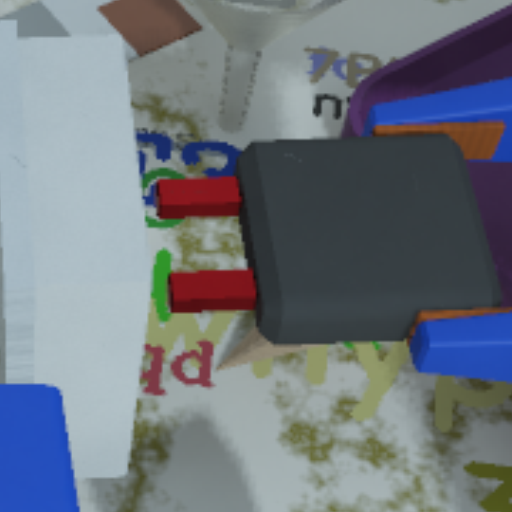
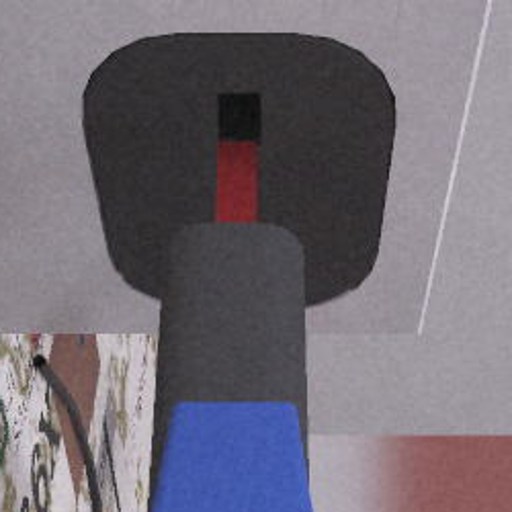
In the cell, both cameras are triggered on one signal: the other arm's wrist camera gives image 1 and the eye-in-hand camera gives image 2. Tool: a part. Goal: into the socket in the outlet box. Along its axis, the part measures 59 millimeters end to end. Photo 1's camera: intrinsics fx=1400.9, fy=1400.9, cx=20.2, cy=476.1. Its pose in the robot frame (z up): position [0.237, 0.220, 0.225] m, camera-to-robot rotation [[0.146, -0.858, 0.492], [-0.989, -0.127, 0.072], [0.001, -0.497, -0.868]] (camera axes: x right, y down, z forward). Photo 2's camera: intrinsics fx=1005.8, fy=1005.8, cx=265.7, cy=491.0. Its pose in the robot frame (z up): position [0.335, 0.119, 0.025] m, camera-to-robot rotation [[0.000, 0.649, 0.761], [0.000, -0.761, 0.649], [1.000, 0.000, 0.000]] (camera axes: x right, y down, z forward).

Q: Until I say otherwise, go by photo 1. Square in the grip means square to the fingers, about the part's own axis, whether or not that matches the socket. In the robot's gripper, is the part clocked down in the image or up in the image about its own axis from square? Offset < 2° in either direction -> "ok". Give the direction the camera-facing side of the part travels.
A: ok
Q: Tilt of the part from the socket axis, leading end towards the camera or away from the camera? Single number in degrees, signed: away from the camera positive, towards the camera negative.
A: 0.0
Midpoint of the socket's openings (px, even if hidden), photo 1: (127, 246)
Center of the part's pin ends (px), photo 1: (162, 245)
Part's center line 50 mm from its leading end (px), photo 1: (429, 234)
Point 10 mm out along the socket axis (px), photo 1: (181, 244)
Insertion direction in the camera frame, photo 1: [-1.00, 0.04, -0.03]
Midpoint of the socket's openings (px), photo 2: (241, 193)
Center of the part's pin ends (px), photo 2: (240, 233)
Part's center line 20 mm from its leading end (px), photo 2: (238, 372)
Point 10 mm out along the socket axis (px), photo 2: (240, 256)
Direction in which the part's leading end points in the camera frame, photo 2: [0.00, -0.87, 0.49]
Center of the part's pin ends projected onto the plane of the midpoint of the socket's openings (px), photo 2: (241, 193)
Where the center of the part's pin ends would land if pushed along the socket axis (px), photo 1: (127, 246)
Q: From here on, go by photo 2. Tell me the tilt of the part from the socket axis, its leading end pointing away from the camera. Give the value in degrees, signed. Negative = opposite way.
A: 0.0
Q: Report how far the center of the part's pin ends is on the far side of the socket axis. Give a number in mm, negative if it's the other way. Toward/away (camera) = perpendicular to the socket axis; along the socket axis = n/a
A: 0.0
